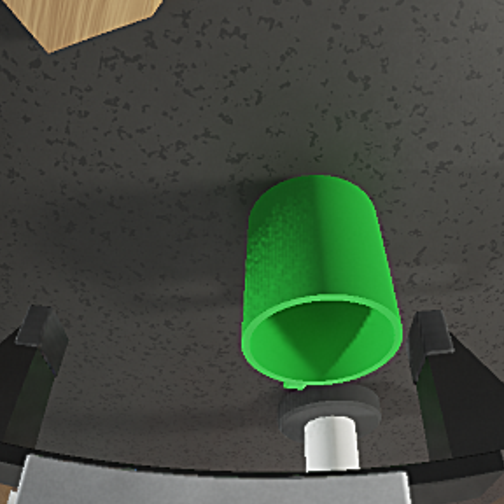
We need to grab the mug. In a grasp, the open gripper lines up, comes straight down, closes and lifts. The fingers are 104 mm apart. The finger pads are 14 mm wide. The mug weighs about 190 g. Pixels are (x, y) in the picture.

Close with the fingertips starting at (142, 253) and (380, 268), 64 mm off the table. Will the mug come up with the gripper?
No.
